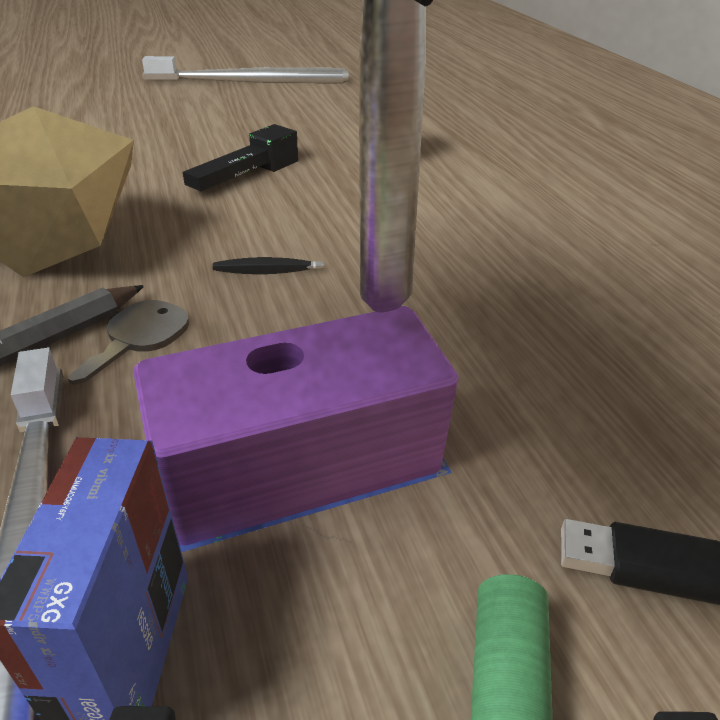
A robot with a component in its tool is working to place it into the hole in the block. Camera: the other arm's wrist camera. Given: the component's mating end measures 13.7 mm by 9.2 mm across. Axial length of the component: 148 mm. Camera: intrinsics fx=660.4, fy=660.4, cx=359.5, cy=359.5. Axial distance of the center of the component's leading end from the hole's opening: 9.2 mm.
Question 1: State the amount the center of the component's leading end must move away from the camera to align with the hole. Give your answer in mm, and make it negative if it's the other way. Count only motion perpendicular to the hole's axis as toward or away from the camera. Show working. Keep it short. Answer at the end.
Leading end at [385, 304], hole at [275, 357]
Gap along the axis ≈ 9.2 mm
Pushed straight in, it lands at [383, 331]
Its miss has a component of 27.7 px away from the camera
Scale that way ≈ 2.51 px/mm
Offset = 27.7 / 2.51 = 11.0 mm
Answer: -11.0
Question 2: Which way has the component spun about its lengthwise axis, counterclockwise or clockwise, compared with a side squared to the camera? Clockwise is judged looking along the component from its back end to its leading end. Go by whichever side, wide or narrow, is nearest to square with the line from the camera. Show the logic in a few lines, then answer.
Across its leading end, its midline runs from [371, 308] to [400, 301]
Square to the camera, that would run from [370, 304] to [401, 305]
So it's rolled about 23° counterclockwise
Answer: Counterclockwise
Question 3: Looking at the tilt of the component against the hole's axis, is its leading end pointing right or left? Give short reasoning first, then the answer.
Leading end at [385, 304]
50 mm back along its center line: [391, 115]
If it were straight, that would be at [401, 116]
The difference has a component of 10.3 px left
At about 4.74 px/mm, that's 10.3 / 4.74 = 2.2 mm
Its back end leans asin(2.2 / 50) = 3° that way, so its leading end points right
Answer: Right
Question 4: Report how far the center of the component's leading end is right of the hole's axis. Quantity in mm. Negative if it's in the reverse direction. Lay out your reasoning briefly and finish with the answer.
Leading end at [385, 304], hole at [275, 357]
Gap along the axis ≈ 9.2 mm
Pushed straight in, it lands at [383, 331]
Its miss has a component of 108.1 px right
Scale that way ≈ 3.79 px/mm
Offset = 108.1 / 3.79 = 28.5 mm
Answer: 28.5
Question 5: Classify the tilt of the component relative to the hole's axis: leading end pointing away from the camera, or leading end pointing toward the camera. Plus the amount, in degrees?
Toward, 1°
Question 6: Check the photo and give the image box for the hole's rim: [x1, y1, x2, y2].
[246, 342, 303, 373]
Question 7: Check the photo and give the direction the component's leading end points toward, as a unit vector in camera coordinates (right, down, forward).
[0.00, 0.74, 0.67]
